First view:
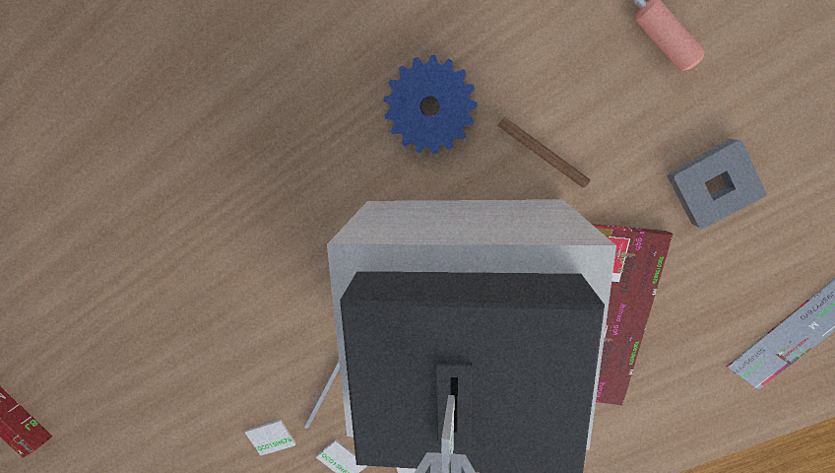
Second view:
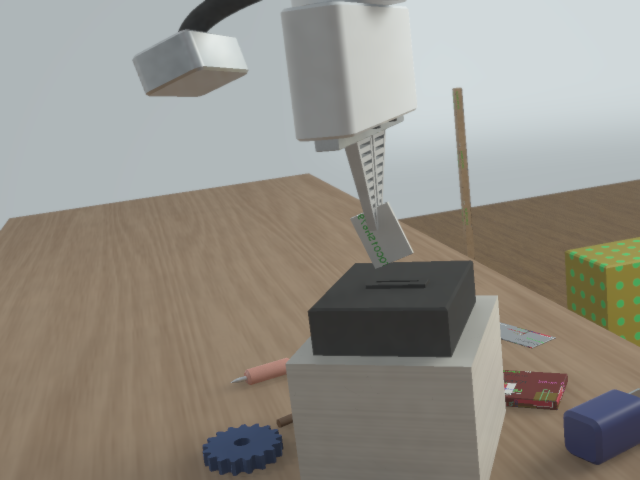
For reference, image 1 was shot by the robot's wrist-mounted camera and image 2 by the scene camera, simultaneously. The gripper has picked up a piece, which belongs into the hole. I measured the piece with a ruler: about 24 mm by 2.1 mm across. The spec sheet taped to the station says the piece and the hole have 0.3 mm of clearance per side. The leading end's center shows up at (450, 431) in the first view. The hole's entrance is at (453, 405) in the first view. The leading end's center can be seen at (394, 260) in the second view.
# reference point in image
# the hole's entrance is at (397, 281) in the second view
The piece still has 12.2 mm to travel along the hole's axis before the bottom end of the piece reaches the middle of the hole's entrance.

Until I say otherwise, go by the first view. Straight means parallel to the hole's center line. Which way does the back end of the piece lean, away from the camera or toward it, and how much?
Toward the camera, 21 degrees.
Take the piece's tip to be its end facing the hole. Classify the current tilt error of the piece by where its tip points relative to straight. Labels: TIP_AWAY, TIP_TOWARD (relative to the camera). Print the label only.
TIP_AWAY
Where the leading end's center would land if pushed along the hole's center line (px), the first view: (450, 405)
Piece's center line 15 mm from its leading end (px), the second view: (382, 237)
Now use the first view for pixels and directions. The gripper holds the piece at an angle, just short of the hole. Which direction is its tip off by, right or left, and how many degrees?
Right, 2 degrees
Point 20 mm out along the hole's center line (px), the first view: (453, 451)
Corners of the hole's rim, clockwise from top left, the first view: (450, 377), (457, 377), (457, 432), (450, 432)
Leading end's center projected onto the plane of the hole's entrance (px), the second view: (396, 281)
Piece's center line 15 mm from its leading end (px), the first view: (448, 454)
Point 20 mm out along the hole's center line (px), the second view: (393, 246)
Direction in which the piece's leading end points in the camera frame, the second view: [0.46, 0.88, 0.12]
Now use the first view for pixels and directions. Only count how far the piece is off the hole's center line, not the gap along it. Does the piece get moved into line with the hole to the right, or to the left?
right
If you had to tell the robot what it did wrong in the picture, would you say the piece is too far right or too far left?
I'd say it's too far left.
